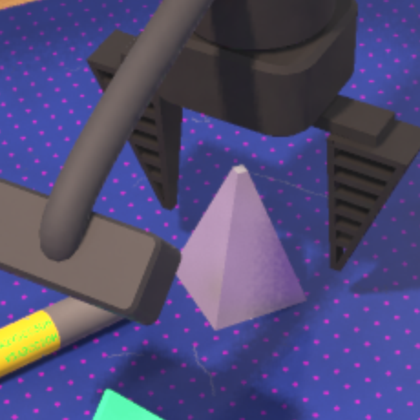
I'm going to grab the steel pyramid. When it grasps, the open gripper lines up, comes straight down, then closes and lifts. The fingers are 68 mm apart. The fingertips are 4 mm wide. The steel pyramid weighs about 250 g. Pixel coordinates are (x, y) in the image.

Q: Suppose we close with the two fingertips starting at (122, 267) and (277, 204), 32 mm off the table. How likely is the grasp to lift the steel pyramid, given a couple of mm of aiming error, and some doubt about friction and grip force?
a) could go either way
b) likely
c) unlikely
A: b
